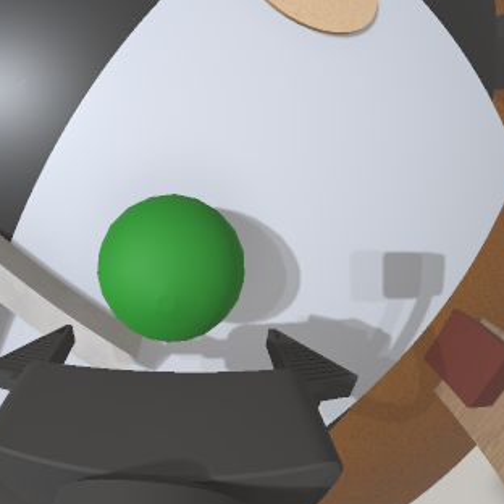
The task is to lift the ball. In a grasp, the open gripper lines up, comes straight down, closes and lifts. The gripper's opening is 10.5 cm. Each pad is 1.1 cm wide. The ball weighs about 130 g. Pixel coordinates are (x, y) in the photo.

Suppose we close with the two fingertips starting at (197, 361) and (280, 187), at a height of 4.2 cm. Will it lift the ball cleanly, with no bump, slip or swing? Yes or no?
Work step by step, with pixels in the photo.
Way in: clear.
The fingers overlap it by 1.8 cm from their tips.
They meet a corner or a slope.
That's too steep for friction to hold.
Answer: No
